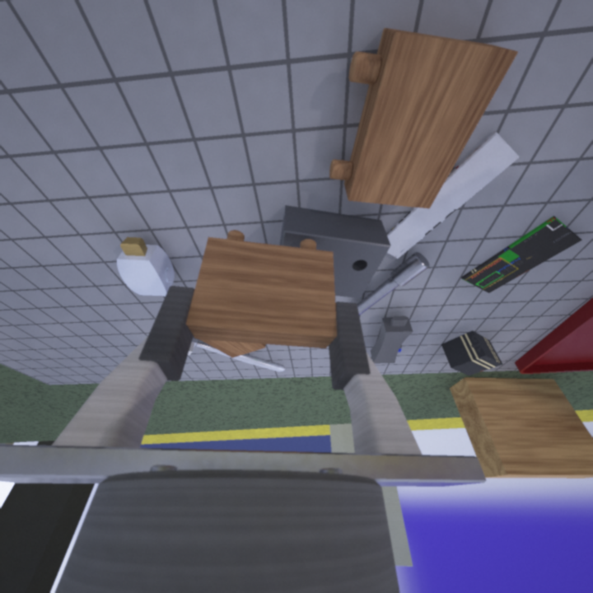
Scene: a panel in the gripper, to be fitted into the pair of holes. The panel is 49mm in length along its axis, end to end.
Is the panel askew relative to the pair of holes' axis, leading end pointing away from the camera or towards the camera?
towards

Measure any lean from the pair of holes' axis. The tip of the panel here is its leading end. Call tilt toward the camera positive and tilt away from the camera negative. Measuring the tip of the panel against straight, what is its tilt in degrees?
+11°

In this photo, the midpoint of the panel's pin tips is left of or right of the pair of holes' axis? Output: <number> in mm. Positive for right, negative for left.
-28.0

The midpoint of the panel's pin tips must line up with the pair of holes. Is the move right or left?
right

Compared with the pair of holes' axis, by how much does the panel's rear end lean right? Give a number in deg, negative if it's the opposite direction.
-2

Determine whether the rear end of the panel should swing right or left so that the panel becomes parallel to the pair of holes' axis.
right

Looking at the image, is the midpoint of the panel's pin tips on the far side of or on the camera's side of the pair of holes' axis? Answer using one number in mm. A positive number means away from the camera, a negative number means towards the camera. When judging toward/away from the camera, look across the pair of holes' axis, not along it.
-17.8

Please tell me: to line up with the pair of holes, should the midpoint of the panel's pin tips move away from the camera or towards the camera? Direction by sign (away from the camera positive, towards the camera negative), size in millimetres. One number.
17.8
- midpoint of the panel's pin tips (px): [272, 239]
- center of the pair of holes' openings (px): [329, 261]
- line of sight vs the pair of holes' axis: 43°
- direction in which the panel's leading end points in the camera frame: [0.03, -0.88, 0.47]
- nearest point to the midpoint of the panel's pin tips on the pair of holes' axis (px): [329, 265]
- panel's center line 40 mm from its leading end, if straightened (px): [266, 306]
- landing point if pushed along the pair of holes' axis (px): [273, 235]
